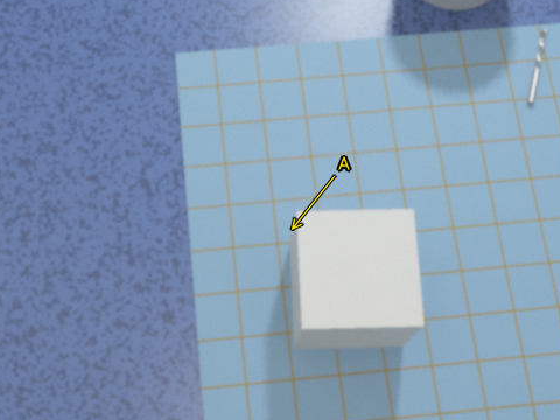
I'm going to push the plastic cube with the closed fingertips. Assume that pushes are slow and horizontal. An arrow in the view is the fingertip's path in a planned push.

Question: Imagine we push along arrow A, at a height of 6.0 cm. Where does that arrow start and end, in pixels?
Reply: From [334, 176] to [292, 228]

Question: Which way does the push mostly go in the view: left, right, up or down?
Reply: down

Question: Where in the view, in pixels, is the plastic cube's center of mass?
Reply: [351, 281]

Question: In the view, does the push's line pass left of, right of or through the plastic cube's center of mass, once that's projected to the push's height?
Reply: Left of it

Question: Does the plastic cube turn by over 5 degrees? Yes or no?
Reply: Yes
